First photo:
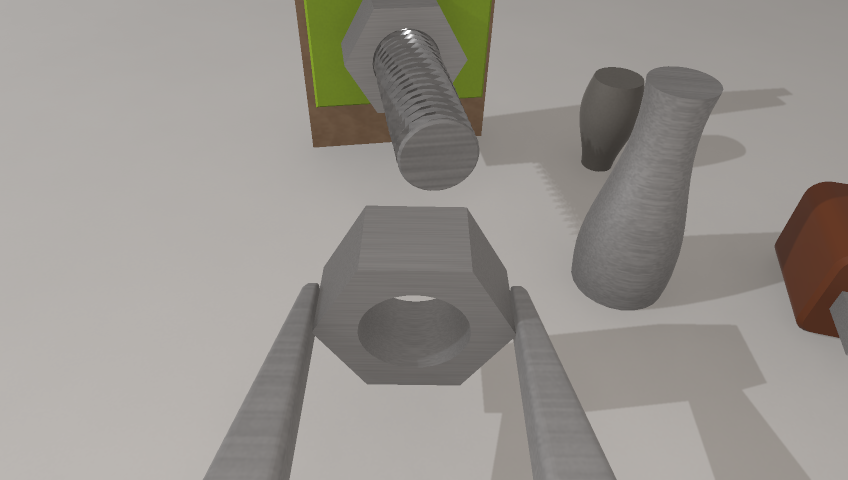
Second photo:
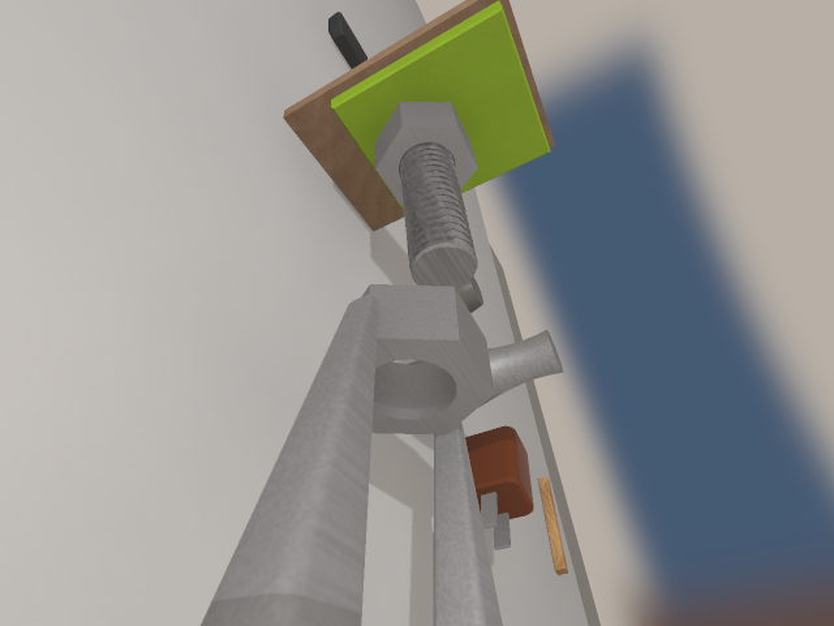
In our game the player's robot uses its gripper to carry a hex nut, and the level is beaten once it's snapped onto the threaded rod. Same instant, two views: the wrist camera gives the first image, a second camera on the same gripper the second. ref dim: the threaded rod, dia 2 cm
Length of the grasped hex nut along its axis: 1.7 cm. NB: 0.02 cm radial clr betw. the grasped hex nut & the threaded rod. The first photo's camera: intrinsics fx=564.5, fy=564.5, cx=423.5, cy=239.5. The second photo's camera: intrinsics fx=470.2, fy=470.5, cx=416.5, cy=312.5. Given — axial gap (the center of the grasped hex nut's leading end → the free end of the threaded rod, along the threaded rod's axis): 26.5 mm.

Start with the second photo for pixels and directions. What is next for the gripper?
Swing the hex nut's back end 4 degrees to the right and 9 degrees further from the camera, pivoting on its leading end. Shift the hex nut 11 mm to the right and 6 mm further from the camera. Then slide it straight on.
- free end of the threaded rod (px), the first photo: (439, 158)
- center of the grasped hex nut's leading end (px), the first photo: (415, 267)
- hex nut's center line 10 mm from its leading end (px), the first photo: (414, 304)
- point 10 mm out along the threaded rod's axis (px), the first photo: (447, 183)
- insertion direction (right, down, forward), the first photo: [-0.17, -0.66, 0.74]
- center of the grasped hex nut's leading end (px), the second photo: (410, 336)
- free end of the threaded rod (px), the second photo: (444, 270)
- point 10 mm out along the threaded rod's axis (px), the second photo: (448, 296)
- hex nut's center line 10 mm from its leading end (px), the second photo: (410, 367)
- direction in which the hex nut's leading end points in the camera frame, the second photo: [0.00, -0.67, 0.75]
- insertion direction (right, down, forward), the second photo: [-0.08, -0.77, 0.64]
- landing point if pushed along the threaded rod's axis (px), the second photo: (403, 260)
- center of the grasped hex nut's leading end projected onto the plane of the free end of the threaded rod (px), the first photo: (398, 190)
